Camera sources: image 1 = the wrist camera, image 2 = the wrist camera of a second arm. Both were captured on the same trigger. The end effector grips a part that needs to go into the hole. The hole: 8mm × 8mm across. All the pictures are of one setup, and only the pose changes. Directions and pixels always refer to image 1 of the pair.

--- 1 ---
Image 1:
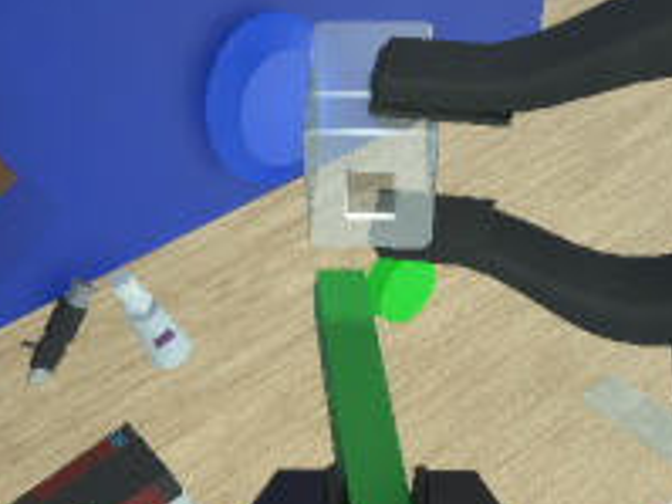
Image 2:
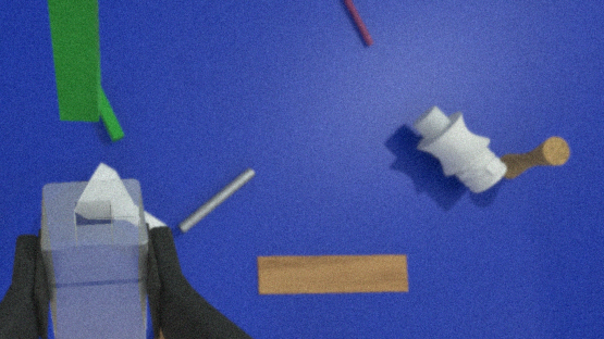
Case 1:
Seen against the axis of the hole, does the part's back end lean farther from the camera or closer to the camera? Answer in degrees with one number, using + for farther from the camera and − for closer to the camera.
-0.6

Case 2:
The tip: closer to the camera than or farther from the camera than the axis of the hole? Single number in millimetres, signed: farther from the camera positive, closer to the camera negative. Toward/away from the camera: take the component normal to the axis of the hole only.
1.3

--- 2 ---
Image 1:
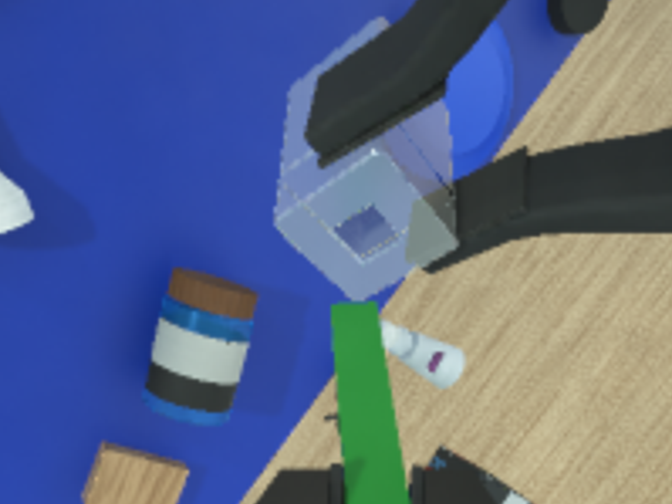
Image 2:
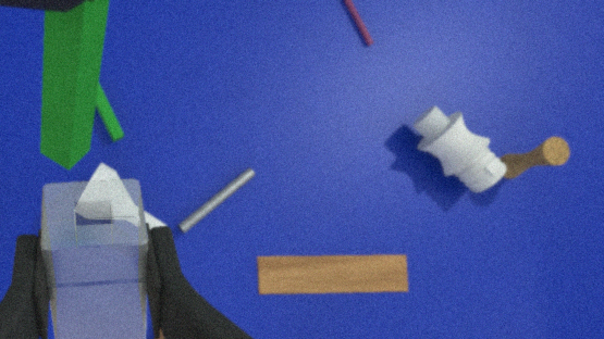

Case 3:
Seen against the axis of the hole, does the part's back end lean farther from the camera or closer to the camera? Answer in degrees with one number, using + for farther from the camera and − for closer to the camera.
-14.1

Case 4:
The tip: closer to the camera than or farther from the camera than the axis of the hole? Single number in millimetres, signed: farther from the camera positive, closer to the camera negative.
7.8

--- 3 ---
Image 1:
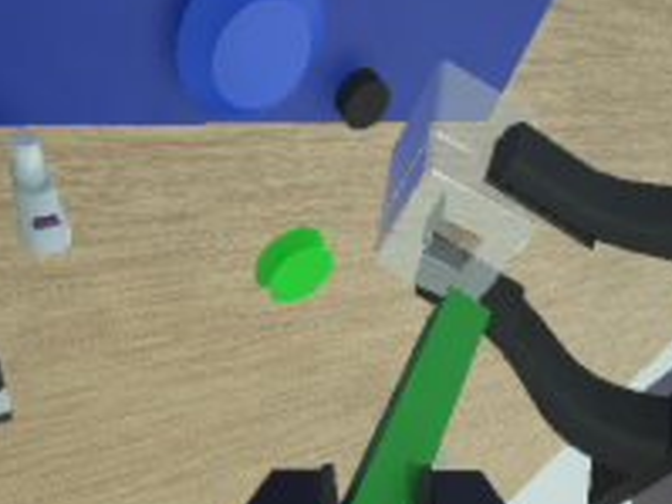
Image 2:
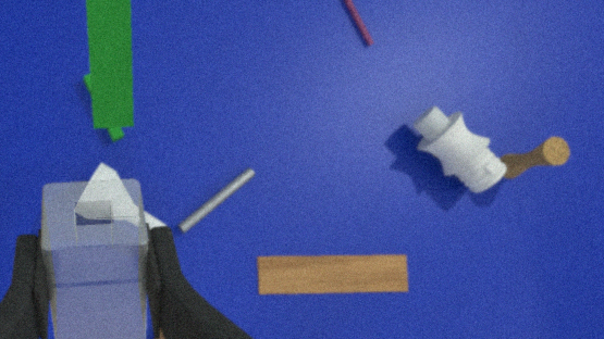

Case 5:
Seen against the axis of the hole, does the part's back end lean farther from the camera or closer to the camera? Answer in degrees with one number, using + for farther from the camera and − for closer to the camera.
-6.1

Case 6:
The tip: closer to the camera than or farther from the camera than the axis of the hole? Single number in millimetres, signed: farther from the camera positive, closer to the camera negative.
-4.3

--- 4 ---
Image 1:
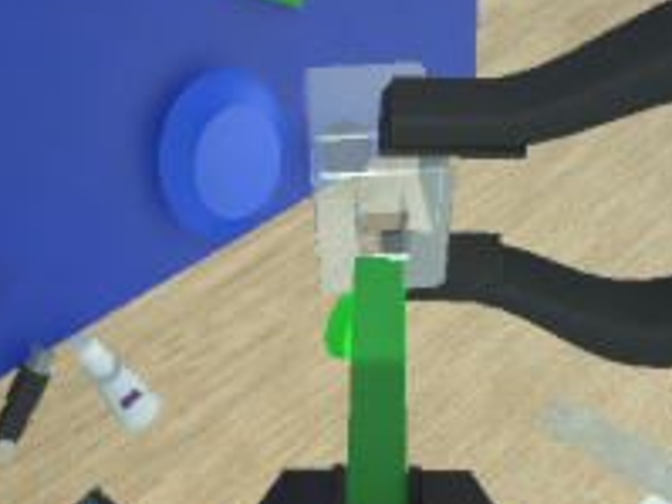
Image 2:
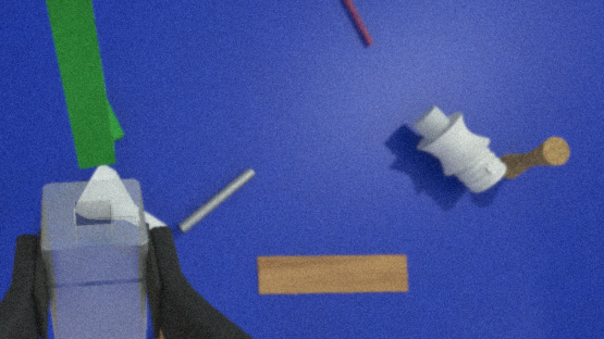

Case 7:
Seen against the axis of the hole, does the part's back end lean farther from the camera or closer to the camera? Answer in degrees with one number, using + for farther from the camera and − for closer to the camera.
5.2

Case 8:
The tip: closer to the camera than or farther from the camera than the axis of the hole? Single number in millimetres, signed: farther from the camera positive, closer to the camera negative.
-1.8

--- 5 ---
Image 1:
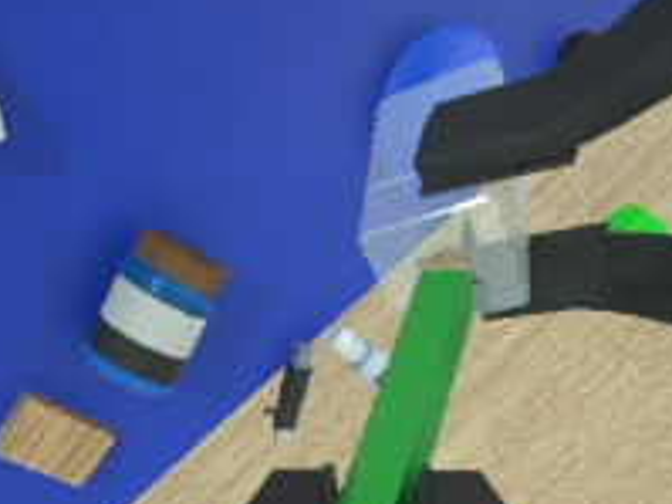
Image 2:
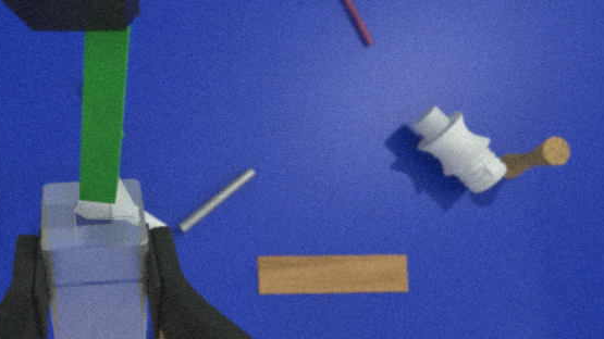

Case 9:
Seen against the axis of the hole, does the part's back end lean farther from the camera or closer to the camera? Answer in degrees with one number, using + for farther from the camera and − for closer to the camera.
-2.0

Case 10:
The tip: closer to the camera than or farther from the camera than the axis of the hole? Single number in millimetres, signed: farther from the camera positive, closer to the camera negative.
-1.8

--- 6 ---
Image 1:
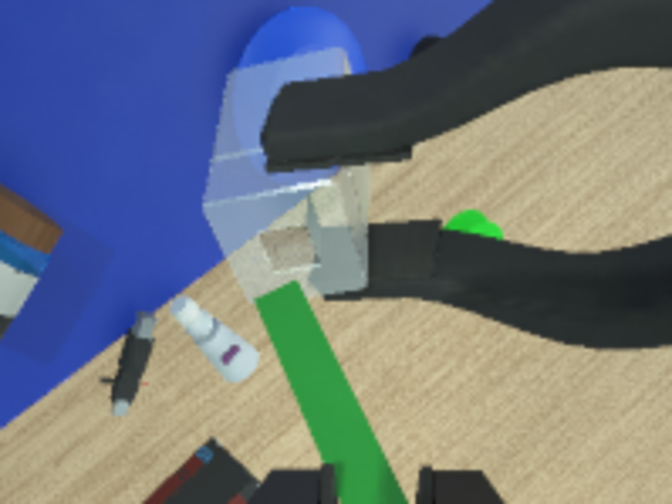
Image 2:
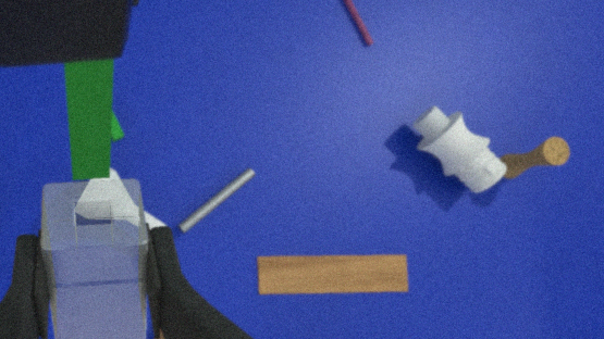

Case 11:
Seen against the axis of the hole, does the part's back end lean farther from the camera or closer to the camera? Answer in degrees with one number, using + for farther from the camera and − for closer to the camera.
-10.0

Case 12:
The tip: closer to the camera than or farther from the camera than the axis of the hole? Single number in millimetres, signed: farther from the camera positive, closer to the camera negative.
0.0
